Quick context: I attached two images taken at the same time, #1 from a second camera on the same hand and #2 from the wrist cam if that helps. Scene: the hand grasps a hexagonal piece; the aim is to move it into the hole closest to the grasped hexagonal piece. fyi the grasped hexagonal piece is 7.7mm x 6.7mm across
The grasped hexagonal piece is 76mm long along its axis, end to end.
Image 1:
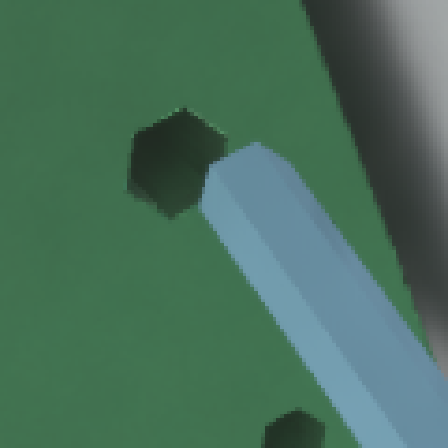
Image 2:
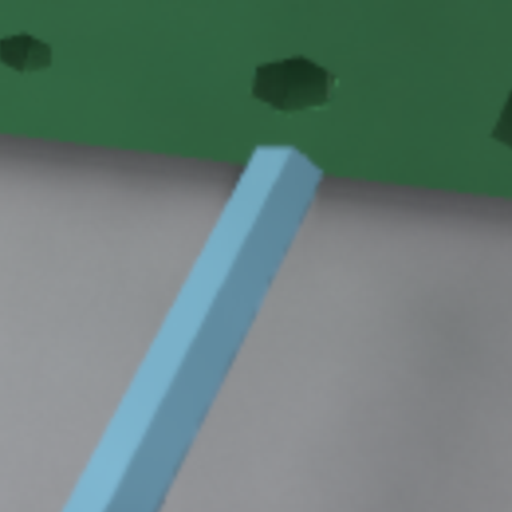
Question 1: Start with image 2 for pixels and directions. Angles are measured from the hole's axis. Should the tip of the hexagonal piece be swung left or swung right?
It should be swung left.
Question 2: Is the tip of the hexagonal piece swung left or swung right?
It's swung right.
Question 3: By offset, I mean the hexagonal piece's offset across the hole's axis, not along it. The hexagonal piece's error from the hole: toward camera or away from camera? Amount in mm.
Away from camera, 3 mm.
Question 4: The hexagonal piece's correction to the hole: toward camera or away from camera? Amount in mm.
Toward camera, 3 mm.
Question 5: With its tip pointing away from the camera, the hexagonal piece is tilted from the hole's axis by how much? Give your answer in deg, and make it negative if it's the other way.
+4
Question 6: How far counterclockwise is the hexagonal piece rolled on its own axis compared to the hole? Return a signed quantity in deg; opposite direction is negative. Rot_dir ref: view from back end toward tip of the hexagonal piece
+1
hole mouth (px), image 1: [178, 164]
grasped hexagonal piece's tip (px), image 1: [241, 181]
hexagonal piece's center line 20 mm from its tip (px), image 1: [355, 343]
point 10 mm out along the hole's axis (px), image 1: [220, 206]
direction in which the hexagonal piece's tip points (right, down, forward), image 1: [-0.43, -0.68, 0.59]
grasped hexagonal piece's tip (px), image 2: [287, 169]
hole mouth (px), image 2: [293, 86]
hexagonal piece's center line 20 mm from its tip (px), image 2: [209, 321]
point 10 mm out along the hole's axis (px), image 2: [288, 166]
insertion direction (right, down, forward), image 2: [0.15, -0.82, 0.55]
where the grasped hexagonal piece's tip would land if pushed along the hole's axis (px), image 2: [291, 103]
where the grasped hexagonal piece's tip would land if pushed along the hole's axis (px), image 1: [204, 146]
